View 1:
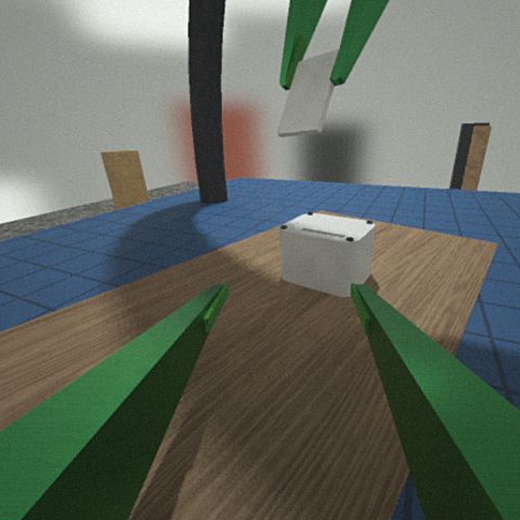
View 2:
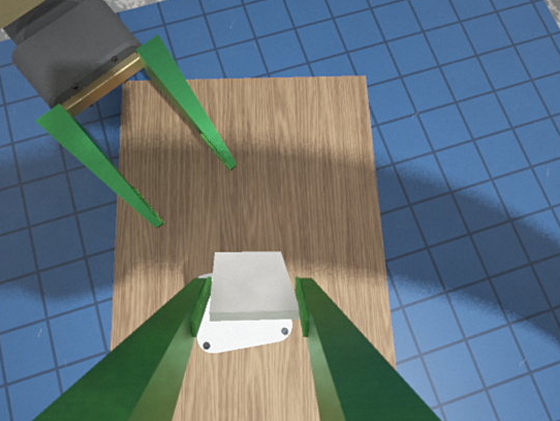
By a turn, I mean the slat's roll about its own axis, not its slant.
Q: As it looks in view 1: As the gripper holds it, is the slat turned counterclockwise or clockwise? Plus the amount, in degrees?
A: 2° counterclockwise
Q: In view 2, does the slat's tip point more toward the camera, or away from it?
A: Away
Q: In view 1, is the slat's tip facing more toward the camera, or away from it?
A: Toward
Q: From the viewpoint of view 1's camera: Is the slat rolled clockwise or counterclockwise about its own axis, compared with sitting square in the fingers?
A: Counterclockwise
